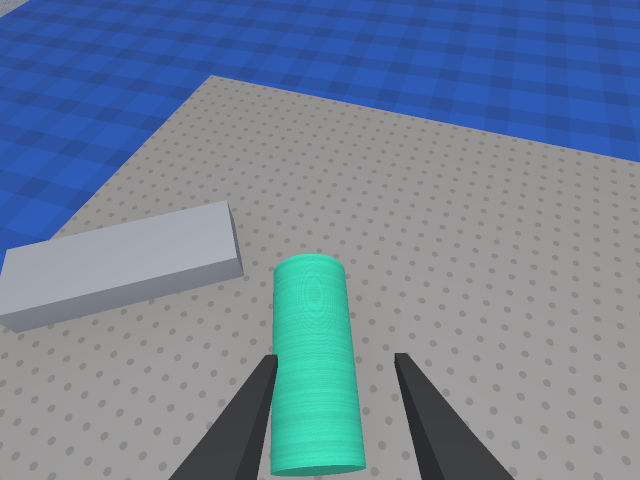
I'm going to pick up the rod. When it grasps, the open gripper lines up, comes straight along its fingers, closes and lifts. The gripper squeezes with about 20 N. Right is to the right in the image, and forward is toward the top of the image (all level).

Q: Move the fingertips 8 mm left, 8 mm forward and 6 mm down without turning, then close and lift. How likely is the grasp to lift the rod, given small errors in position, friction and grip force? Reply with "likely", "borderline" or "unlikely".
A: unlikely

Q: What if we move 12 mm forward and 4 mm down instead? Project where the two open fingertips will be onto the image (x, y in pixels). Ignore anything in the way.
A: (280, 334) and (390, 332)

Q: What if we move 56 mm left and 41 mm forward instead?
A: (159, 270) and (257, 268)
